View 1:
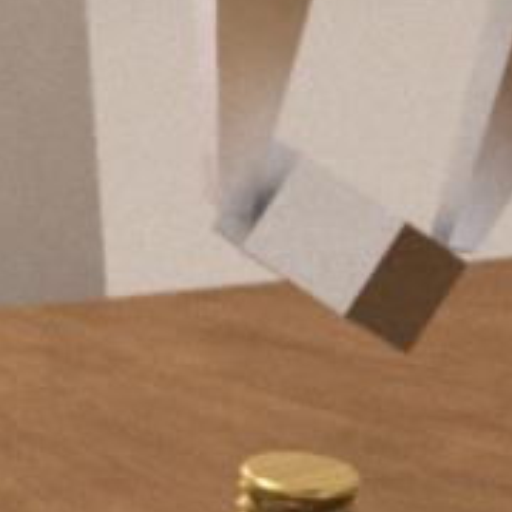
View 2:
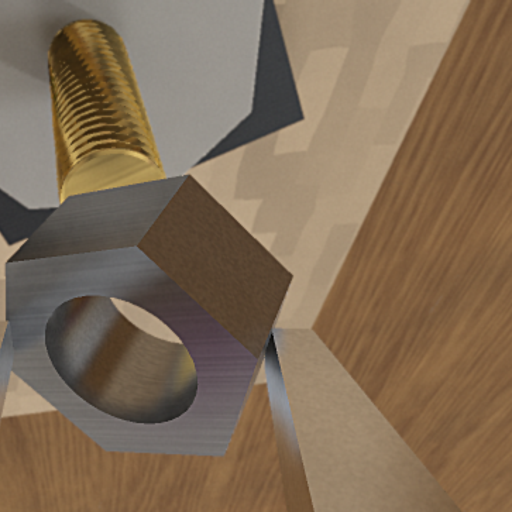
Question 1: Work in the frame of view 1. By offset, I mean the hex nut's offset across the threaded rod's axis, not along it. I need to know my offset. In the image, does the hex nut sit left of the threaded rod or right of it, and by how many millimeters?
Left of it, 2 mm
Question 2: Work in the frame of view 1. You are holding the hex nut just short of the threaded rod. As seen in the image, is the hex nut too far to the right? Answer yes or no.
No
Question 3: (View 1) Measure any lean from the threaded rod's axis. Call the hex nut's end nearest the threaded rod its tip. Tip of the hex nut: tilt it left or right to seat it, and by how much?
Right by 27°
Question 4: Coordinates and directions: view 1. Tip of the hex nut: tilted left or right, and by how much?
Left by 27°
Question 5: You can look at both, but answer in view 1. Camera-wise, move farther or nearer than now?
Farther
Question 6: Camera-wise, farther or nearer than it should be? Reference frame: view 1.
Nearer
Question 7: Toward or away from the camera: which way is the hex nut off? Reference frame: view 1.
Toward the camera
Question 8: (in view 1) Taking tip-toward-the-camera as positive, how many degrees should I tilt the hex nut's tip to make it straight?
-13 degrees
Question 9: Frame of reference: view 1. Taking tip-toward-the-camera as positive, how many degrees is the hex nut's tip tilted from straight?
13 degrees
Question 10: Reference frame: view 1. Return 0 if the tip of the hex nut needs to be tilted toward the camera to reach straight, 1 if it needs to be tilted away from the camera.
1
